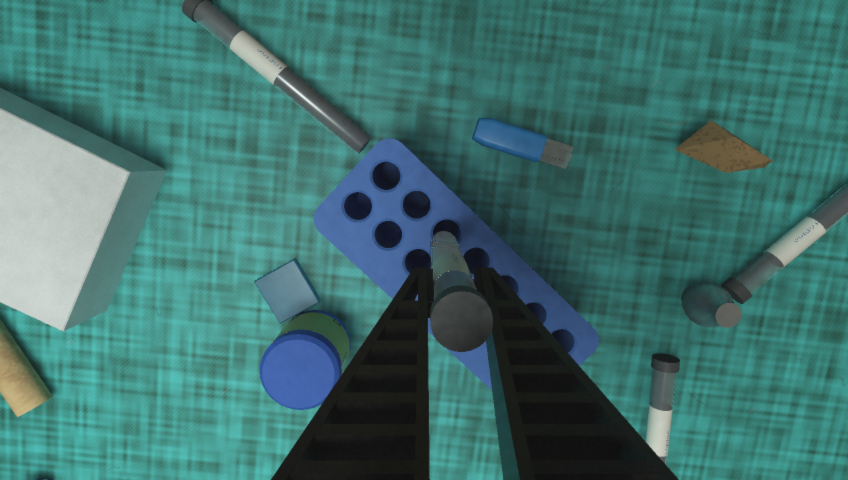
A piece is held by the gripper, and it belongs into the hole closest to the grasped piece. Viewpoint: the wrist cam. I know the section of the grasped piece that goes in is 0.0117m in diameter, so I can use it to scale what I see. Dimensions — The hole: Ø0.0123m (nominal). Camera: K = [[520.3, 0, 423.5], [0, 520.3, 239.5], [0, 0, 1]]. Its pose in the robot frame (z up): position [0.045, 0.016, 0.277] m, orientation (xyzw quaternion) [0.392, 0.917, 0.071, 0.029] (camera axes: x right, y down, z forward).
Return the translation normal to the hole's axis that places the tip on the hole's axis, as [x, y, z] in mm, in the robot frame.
[-3.8, -1.3, 0.0]
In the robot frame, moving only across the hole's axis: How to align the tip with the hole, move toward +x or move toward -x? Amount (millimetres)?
3.8 mm -x
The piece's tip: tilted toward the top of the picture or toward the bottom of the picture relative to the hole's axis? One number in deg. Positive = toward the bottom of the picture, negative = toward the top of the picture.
0
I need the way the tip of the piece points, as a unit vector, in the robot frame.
[0.00, 0.00, -1.00]
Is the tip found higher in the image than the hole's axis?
No
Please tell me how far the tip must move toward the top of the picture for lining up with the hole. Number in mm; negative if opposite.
3.6
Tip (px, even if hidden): (443,244)
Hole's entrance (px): (446,233)
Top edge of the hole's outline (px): (446,219)
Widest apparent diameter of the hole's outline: 28 px
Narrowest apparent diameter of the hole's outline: 27 px
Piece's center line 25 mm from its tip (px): (446,254)
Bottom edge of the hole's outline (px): (446,247)
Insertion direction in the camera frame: [0.00, -0.15, 0.99]
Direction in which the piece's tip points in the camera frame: [0.00, -0.15, 0.99]
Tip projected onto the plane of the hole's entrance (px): (442,241)
